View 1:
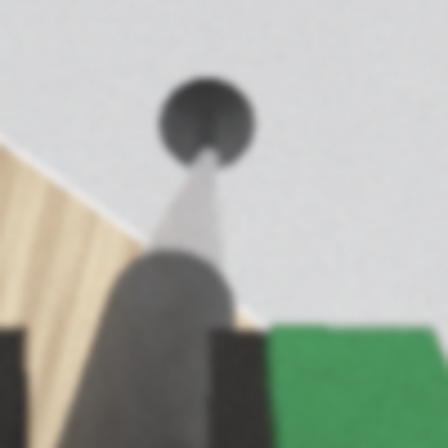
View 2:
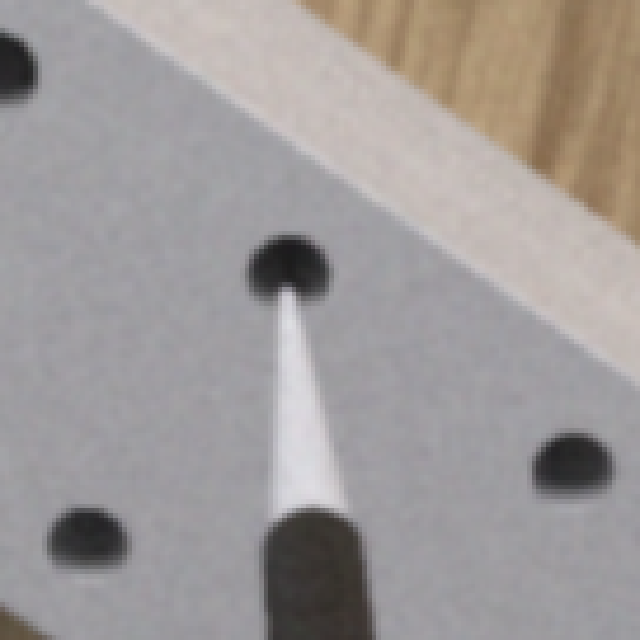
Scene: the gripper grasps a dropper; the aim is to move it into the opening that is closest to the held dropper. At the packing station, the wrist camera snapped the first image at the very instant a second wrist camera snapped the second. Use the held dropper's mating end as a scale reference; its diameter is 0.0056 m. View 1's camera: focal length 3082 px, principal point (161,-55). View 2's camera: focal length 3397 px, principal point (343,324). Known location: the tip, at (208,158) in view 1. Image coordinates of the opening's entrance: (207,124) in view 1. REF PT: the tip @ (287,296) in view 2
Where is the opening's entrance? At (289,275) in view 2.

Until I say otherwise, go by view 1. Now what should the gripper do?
Tilt the dropper's rear end 2.9 deg right and 5.6 deg toward the bottom of the picture, pivoting on its tip. Then slide it straight in.
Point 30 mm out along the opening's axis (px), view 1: (211,262)
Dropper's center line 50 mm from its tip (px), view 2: (316,595)
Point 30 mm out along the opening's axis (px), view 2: (282,393)
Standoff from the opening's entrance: 7.0 mm
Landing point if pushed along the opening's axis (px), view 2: (288,270)
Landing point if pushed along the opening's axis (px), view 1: (207,129)
